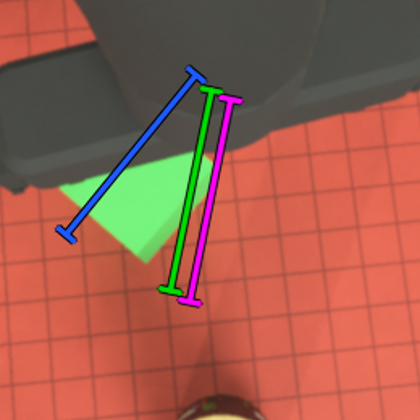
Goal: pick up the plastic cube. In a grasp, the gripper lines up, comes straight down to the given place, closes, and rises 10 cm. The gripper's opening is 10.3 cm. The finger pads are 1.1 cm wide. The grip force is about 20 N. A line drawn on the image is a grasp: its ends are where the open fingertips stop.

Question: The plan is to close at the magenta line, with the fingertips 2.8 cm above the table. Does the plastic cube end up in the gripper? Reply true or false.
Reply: false
